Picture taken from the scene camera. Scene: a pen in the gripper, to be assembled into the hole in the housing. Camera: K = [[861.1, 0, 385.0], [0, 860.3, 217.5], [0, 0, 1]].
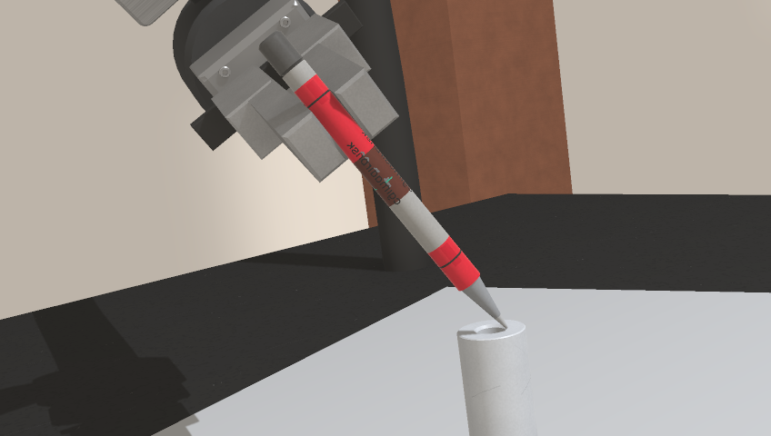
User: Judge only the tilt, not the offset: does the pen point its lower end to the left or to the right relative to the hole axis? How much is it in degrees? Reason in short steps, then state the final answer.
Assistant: Lower end at [506, 327]
50 mm back along its center line: [419, 221]
If it were straight, that would be at [490, 190]
The difference has a component of 74.0 px to the left
At about 2.85 px/mm, that's 74.0 / 2.85 = 26.0 mm
Its tail end leans asin(26.0 / 50) = 31° that way, so its lower end points to the right
Answer: 31 degrees right
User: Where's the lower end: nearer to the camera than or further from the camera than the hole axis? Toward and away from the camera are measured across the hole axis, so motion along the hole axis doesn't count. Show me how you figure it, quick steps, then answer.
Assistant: Lower end at [506, 327], hole at [490, 328]
Gap along the axis ≈ 1.4 mm
Pushed straight in, it lands at [507, 330]
Its miss has a component of 3.7 px nearer to the camera
Scale that way ≈ 0.77 px/mm
Offset = 3.7 / 0.77 = 4.8 mm
Answer: nearer
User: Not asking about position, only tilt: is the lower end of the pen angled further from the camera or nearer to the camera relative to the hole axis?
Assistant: further
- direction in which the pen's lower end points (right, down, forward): [0.63, 0.76, 0.15]
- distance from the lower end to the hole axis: 7.5 mm
